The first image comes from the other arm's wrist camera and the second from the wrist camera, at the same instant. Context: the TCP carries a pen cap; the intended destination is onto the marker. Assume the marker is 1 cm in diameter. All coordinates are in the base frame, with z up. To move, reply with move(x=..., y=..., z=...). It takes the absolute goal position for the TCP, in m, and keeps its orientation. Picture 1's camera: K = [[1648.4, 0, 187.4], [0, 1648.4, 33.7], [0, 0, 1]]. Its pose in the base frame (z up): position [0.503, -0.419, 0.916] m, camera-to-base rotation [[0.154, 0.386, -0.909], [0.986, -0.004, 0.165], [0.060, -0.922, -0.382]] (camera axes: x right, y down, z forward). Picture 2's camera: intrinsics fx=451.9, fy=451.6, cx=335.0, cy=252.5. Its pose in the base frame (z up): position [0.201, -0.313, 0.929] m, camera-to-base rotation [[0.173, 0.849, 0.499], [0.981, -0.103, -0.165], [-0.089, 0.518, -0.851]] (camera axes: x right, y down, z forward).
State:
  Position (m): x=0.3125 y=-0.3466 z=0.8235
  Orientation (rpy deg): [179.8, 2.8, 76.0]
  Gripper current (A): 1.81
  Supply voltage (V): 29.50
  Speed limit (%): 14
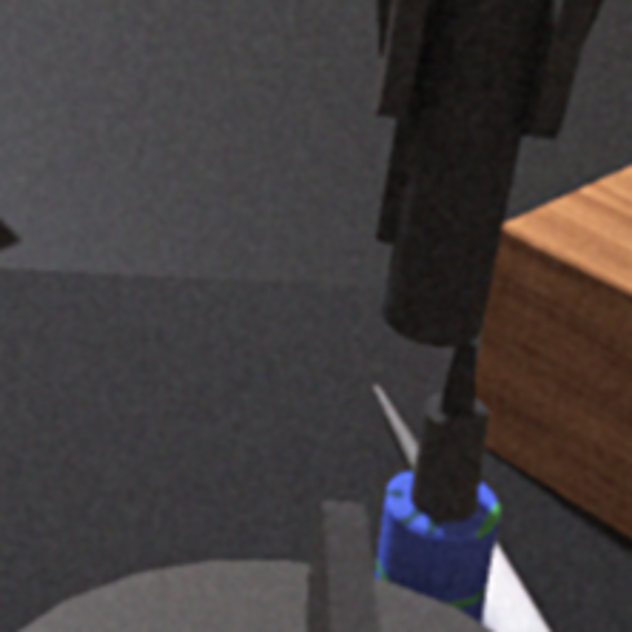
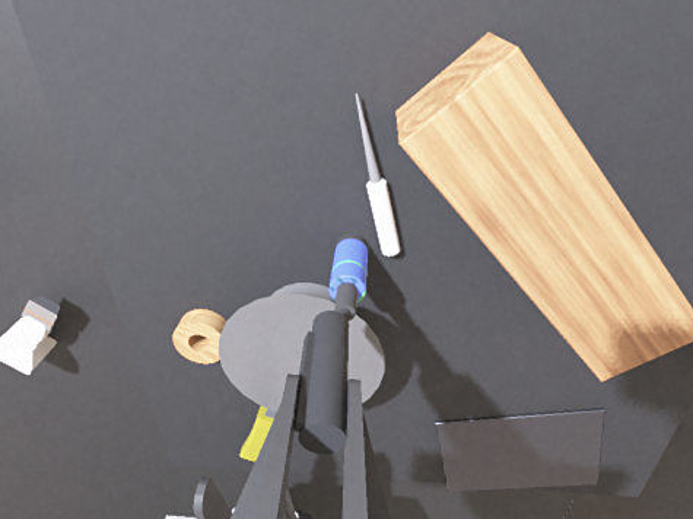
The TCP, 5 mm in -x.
move(x=0.3075, y=-0.3466, z=0.8235)
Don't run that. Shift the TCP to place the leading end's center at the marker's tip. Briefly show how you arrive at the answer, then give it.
Now at x=0.3125 y=-0.3466 z=0.8235
Move by x=0.0046 y=0.0039 z=-0.0017
x: 0.3125 + 0.0046 = 0.3171
y: -0.3466 + 0.0039 = -0.3427
z: 0.8235 - 0.0017 = 0.8218
Final answer: move(x=0.3171, y=-0.3427, z=0.8218)
